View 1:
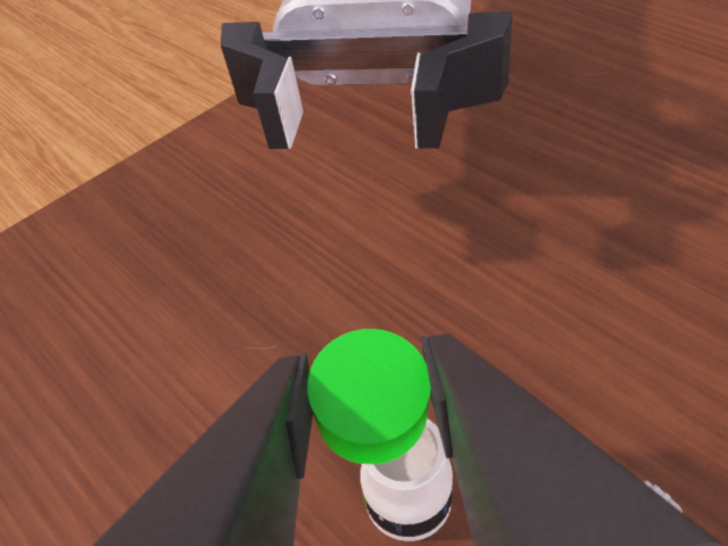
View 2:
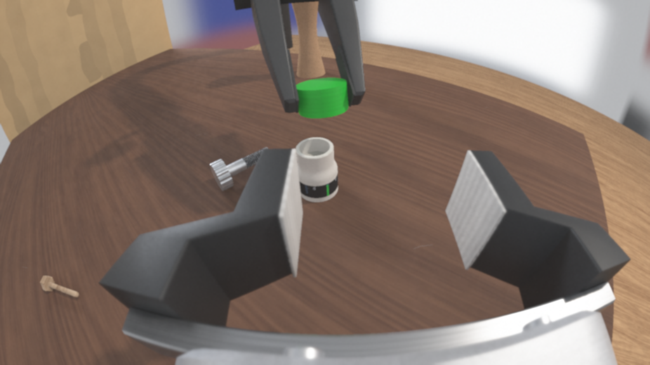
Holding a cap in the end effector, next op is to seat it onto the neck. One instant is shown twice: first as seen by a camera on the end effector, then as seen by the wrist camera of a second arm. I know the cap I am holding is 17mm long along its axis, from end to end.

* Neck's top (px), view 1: [403, 448]
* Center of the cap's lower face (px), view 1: [371, 408]
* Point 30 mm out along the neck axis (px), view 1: [398, 398]
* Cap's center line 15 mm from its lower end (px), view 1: [369, 386]
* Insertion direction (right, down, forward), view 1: [0.09, 0.65, 0.75]
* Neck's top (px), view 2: [314, 146]
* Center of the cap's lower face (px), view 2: [323, 109]
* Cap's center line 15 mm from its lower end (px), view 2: [320, 86]
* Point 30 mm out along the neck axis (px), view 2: [310, 106]
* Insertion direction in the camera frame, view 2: [0.05, 0.75, 0.65]
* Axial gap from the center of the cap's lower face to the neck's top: 27 mm
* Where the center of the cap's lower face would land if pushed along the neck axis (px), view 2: [325, 145]
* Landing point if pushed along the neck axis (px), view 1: [378, 451]
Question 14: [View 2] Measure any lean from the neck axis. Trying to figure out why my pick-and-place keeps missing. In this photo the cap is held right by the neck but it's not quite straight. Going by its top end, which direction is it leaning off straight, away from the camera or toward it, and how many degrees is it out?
Away from the camera, 7°
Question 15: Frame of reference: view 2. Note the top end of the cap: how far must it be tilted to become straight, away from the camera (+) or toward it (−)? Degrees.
-7°
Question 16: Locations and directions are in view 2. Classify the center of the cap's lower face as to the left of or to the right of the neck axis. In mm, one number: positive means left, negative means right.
-8
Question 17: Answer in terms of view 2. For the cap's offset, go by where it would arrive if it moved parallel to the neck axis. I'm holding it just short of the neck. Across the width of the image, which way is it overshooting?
To the right.
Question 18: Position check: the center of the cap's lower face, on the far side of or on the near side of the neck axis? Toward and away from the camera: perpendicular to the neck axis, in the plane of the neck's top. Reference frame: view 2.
Far side
